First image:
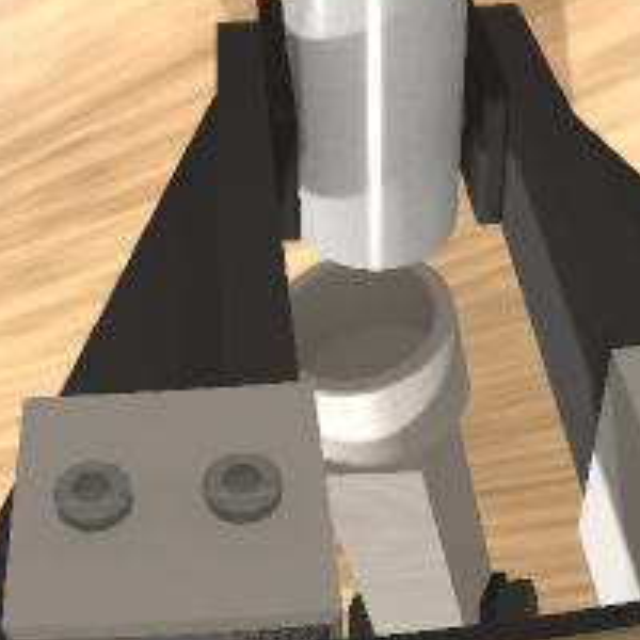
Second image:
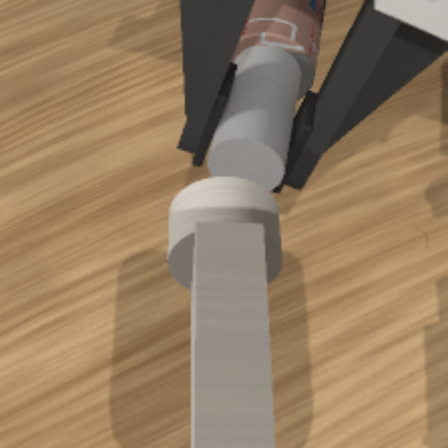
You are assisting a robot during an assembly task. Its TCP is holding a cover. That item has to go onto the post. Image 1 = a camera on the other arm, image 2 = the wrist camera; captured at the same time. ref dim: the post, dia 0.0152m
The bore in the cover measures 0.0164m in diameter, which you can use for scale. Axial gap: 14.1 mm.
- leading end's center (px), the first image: [356, 318]
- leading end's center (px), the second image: [224, 213]
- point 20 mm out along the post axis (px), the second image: [229, 240]
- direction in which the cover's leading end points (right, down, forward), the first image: [-0.21, -0.83, -0.52]
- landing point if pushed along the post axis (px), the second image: [235, 163]
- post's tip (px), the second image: [245, 167]
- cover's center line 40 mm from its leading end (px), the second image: [227, 402]
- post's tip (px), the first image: [376, 213]
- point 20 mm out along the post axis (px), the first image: [376, 352]
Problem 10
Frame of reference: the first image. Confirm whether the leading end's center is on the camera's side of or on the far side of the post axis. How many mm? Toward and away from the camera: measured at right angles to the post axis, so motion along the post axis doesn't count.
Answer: camera's side, 1 mm
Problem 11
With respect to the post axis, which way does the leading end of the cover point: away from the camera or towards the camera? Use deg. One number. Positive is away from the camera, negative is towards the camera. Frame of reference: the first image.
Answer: 0
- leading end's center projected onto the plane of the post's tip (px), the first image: [354, 217]
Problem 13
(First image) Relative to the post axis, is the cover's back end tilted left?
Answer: no
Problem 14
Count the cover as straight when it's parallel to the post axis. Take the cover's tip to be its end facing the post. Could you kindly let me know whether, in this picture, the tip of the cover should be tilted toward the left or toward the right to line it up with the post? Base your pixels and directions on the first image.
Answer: The tip should be tilted toward the right.
